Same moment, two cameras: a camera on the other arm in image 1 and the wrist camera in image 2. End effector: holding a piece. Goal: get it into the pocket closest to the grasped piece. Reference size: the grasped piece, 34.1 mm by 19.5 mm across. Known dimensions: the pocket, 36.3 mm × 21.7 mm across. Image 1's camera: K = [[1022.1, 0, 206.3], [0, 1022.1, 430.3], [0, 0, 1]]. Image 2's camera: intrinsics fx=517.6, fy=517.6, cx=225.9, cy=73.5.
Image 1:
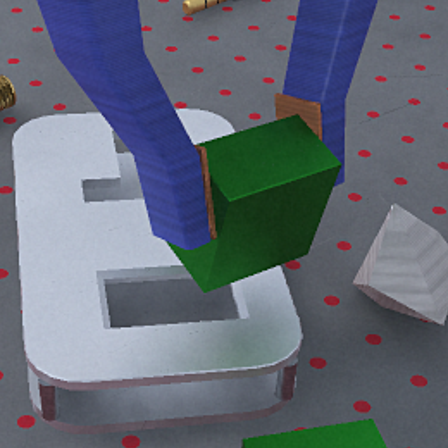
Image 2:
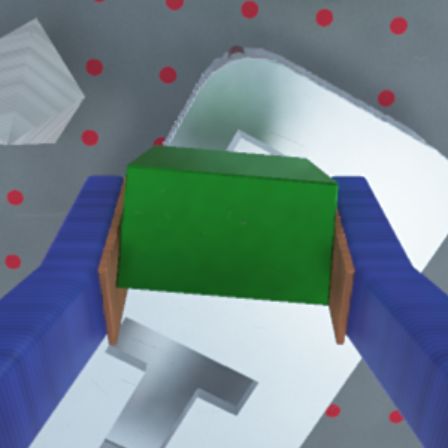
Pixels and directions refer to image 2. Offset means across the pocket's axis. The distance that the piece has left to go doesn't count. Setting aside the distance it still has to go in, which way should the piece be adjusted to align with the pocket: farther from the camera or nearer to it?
Farther
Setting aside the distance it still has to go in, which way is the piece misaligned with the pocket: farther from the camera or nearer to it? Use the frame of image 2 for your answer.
Nearer
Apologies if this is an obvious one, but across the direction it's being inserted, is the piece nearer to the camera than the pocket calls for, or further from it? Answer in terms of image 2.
nearer
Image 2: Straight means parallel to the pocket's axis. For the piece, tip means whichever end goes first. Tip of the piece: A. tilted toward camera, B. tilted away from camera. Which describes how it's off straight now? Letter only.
B
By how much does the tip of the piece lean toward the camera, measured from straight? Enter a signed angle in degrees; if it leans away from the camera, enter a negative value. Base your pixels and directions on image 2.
-13°
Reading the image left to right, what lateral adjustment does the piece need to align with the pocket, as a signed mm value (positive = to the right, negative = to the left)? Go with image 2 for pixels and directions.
+12.5 mm
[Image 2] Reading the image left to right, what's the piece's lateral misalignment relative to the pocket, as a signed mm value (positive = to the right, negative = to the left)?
-12.5 mm
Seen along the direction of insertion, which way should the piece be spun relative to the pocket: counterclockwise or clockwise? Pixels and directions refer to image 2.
It should be spun clockwise.
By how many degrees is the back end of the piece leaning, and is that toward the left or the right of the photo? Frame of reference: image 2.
2°, toward the right.
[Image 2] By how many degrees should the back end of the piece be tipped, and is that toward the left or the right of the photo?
2°, toward the left.
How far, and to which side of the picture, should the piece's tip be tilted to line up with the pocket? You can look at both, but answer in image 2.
2° to the right
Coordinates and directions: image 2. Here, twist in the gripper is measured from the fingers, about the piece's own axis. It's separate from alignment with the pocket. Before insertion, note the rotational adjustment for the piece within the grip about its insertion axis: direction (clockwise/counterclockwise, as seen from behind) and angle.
Counterclockwise, 5°
